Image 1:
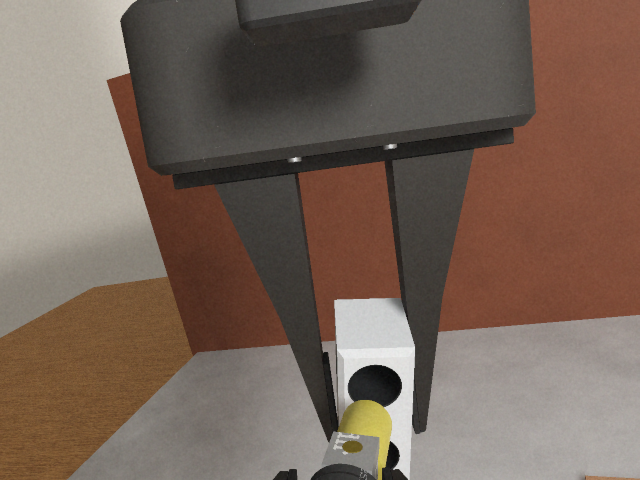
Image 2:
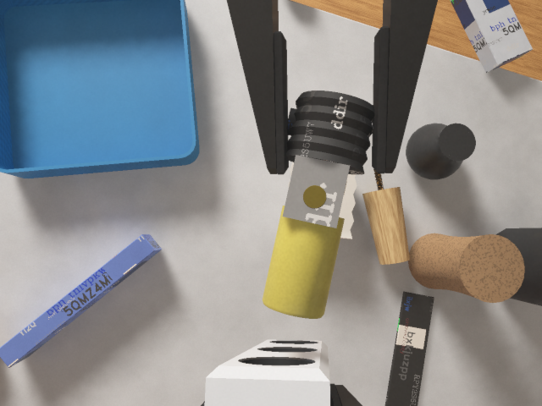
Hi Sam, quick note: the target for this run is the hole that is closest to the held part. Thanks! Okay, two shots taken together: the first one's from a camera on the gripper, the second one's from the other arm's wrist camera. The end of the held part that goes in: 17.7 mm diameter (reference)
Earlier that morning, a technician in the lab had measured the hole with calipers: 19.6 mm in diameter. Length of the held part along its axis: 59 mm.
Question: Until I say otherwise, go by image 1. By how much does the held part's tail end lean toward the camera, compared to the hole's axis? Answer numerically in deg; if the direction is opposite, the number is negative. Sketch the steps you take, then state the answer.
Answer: Leading end at [367, 421]
20 mm back along its center line: [358, 455]
If it were straight, that would be at [372, 465]
The difference has a component of 9.9 px toward the camera
At about 2.38 px/mm, that's 9.9 / 2.38 = 4.2 mm
Its tail end leans asin(4.2 / 20) = 12° that way, so its leading end points away from the camera
Answer: +12
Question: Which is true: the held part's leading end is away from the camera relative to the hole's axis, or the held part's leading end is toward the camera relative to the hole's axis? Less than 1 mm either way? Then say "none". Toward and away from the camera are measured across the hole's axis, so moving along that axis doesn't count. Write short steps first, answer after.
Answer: Image 1: leading end at [367, 421], hole at [374, 387]
Image 2: leading end at [292, 309], hole at [276, 360]
Let g be the gap along the axis, d the offset away from image 1's camera, and s the offset to the right in image 1
s ≈ -4.3 mm
In image 1 it looks 11.2 mm out along the axis: 0.63 g + 0.78 d + 0.01 s = 11.2
In image 2 it looks 13.7 mm out along the axis: 0.99 g + 0.11 d = 13.7
Solving: g = 13.4 mm, d = 3.6 mm
Answer: Away
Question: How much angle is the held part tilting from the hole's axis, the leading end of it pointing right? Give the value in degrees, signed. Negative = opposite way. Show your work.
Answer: Leading end at [367, 421]
20 mm back along its center line: [358, 455]
If it were straight, that would be at [372, 465]
The difference has a component of 12.7 px left
At about 3.13 px/mm, that's 12.7 / 3.13 = 4.1 mm
Its tail end leans asin(4.1 / 20) = 12° that way, so its leading end points right
Answer: +12
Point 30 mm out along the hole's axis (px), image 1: [384, 447]
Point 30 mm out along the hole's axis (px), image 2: [277, 248]
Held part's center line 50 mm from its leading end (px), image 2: [330, 135]
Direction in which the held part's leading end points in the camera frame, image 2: [-0.21, 0.98, -0.02]
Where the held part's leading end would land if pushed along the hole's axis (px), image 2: [292, 359]
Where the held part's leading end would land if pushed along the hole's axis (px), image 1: [364, 396]
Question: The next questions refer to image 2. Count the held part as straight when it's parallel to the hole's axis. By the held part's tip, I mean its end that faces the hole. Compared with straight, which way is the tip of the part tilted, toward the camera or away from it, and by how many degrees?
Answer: Away from the camera, 12°
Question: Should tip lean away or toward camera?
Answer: toward
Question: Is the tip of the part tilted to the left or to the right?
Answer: The tip is tilted to the left.
